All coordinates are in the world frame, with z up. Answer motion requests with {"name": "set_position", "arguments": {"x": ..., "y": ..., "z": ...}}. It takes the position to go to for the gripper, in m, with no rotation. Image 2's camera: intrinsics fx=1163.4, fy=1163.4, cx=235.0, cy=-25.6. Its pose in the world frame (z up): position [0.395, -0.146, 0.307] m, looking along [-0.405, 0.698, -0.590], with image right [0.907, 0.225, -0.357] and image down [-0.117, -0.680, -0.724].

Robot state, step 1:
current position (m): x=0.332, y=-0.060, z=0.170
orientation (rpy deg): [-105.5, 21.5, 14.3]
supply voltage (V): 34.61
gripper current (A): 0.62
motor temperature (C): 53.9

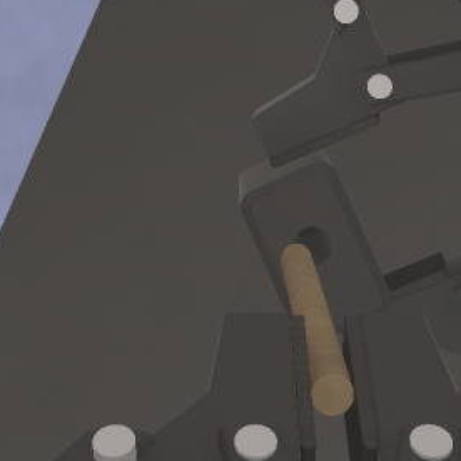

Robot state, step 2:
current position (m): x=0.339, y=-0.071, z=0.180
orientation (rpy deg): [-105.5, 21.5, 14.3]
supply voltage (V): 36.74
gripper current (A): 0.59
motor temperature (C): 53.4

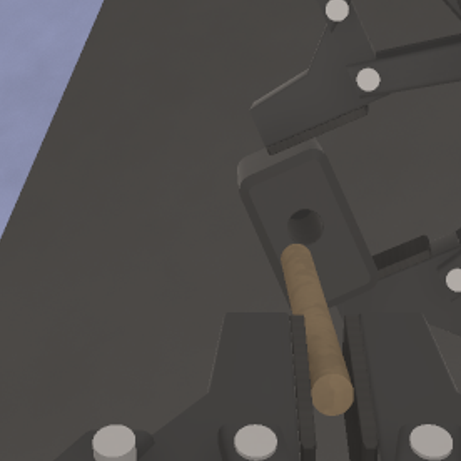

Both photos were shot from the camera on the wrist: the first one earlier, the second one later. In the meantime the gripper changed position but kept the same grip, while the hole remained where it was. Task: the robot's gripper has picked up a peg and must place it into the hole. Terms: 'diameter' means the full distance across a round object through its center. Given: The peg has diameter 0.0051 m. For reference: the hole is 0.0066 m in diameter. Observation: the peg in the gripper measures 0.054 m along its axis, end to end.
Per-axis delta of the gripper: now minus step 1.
x=0.007, y=-0.011, z=0.010

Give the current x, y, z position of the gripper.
x=0.339, y=-0.071, z=0.180

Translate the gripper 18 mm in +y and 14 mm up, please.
{"name": "set_position", "arguments": {"x": 0.339, "y": -0.053, "z": 0.194}}

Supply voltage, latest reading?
36.74 V
